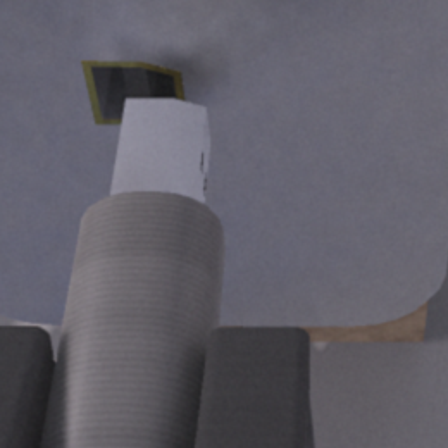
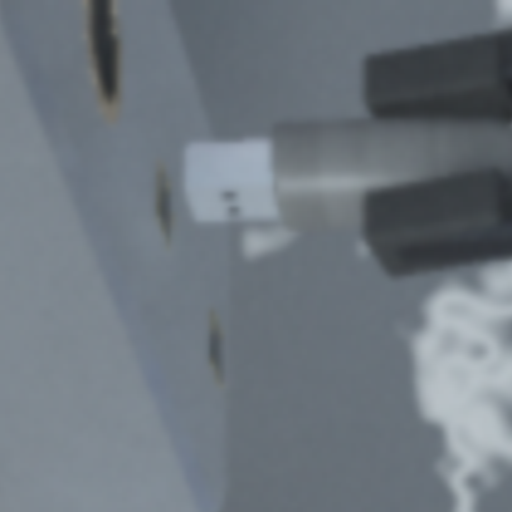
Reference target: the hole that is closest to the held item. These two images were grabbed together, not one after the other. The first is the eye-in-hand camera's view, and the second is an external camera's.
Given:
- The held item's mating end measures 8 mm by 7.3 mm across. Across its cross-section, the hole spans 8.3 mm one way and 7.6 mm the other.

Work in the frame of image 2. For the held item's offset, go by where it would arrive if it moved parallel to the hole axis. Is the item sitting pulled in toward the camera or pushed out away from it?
Pushed out away from the camera, 2.2 mm.
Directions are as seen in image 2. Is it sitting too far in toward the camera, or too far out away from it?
Too far out away from it
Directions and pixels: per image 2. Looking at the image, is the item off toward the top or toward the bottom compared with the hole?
It's off toward the top of the image.
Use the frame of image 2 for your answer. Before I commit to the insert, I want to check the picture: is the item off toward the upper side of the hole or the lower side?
It's off toward the upper side in the picture.
